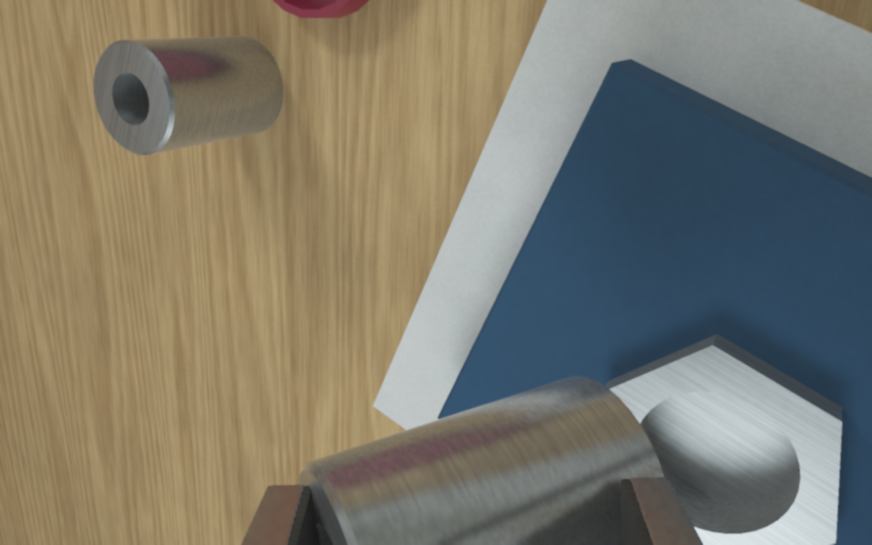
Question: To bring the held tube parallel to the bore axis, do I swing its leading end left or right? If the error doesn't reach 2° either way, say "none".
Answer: left
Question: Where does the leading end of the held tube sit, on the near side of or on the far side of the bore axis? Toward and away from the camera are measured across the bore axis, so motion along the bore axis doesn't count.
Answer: near side
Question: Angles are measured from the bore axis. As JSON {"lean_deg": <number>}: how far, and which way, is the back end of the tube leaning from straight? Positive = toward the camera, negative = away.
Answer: {"lean_deg": -13}
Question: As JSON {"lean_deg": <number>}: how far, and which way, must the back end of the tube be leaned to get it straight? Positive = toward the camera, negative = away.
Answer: {"lean_deg": 13}
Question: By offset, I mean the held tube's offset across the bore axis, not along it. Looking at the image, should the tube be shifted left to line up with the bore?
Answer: No
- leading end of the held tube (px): (600, 468)
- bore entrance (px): (712, 464)
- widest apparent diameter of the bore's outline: 173 px
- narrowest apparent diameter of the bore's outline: 135 px
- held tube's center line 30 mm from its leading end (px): (449, 529)
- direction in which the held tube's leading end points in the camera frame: [0.89, -0.21, 0.42]
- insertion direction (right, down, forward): [0.47, -0.29, 0.84]
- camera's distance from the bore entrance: 17.3 cm
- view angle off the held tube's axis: 58°
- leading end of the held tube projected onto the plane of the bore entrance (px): (647, 383)
